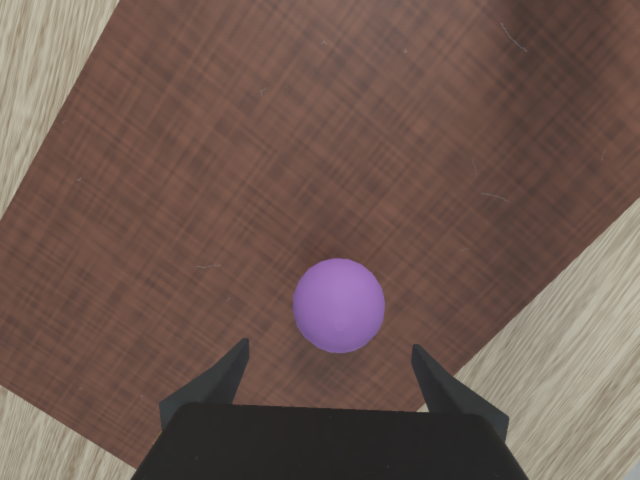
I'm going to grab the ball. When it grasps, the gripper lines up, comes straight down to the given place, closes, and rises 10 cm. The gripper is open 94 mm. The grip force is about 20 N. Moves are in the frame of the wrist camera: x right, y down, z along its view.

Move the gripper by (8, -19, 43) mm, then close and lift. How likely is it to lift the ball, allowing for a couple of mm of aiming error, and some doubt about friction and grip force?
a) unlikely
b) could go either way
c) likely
c

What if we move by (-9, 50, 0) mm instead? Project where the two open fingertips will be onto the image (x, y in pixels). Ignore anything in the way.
(233, 434) and (395, 441)

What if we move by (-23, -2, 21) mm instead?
(222, 333) and (366, 338)
